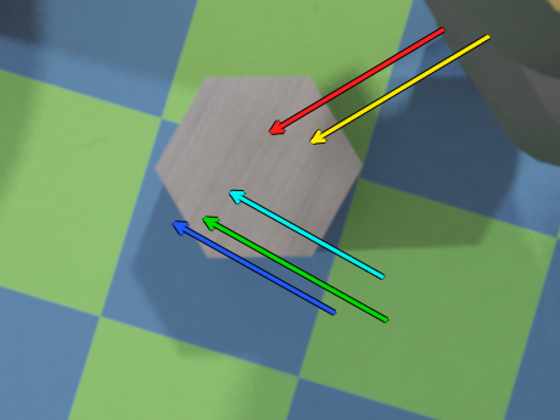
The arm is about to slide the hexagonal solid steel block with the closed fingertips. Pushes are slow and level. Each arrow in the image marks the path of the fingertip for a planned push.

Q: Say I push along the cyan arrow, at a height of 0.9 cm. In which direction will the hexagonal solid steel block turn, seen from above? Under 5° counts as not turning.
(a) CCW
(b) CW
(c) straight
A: b

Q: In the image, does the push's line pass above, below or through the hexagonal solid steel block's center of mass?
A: Below it

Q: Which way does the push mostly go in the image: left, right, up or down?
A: left

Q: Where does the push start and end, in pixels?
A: From [382, 276] to [231, 192]
